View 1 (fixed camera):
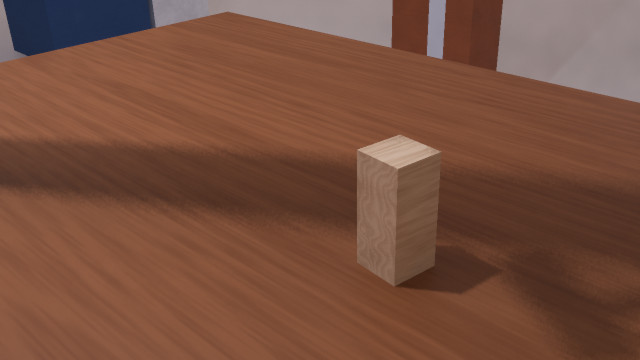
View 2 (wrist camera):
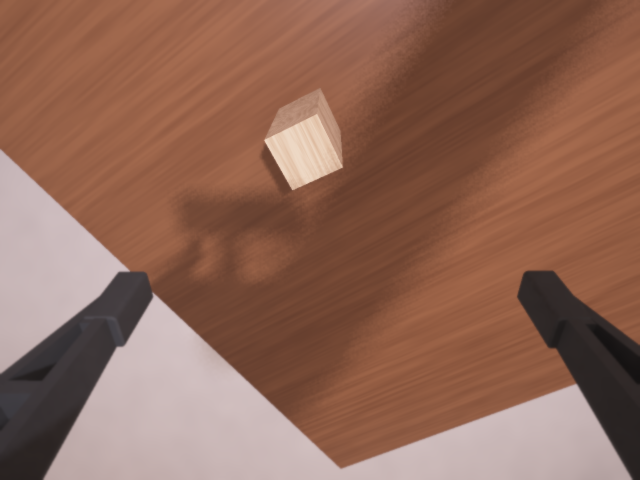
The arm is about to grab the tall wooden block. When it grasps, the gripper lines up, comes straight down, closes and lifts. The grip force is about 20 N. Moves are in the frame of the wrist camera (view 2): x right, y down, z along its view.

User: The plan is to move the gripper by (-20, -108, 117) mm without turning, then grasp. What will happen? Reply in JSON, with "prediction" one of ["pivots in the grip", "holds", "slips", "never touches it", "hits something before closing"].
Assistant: {"prediction": "never touches it"}

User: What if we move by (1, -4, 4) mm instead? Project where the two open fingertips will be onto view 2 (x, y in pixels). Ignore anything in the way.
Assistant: (161, 268) and (518, 267)

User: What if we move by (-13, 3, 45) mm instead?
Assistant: (164, 281) and (433, 280)

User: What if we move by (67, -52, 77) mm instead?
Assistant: (355, 159) and (582, 156)

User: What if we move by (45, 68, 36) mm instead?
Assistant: (308, 453) and (594, 457)

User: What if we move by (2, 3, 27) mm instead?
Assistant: (186, 284) and (488, 283)

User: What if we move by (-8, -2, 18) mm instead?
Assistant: (147, 274) and (467, 273)

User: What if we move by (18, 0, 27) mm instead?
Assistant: (231, 276) and (534, 276)

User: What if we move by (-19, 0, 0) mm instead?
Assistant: (87, 284) and (454, 284)
